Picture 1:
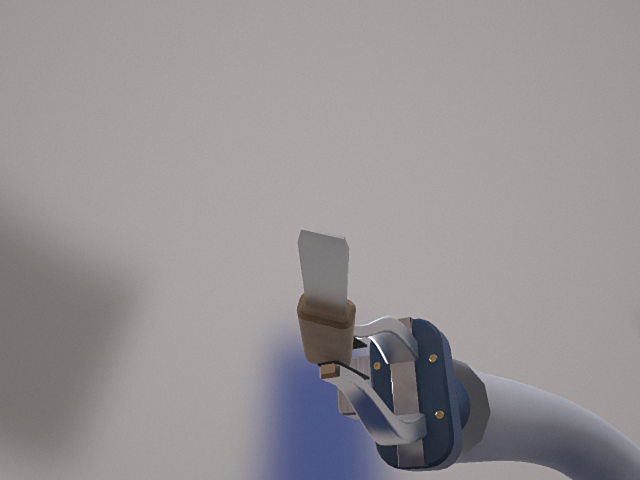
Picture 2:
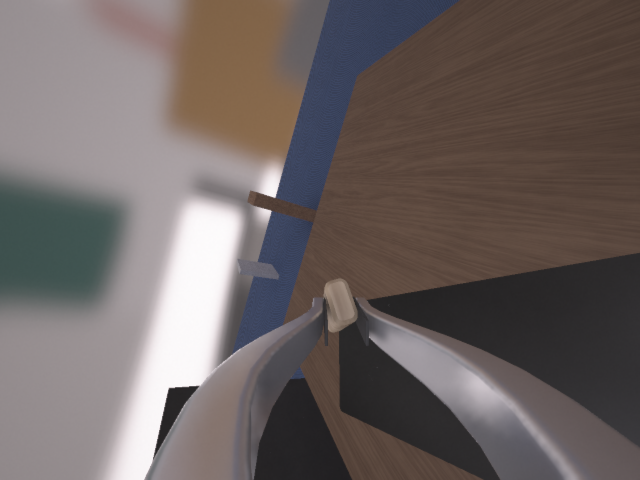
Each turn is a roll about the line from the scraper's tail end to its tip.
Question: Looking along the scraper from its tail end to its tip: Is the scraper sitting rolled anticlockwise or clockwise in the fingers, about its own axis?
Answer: Anticlockwise
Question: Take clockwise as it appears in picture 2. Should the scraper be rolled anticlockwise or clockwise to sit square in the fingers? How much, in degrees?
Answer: 17° clockwise
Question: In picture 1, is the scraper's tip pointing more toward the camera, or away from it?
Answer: Toward
